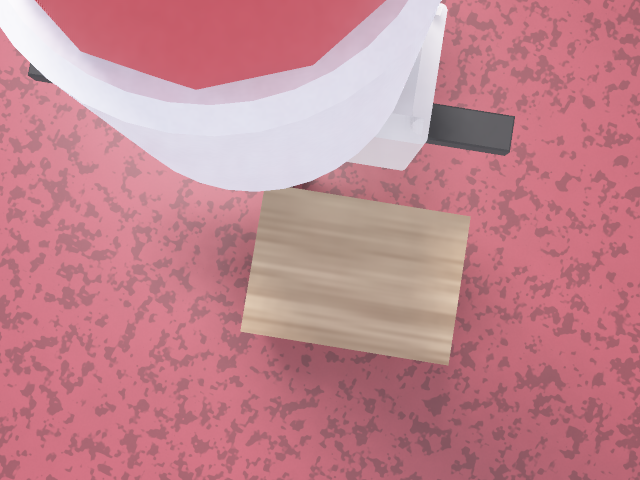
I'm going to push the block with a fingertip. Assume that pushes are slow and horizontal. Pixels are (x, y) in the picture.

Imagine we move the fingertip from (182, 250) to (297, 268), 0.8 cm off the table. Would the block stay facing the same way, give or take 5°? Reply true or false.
true
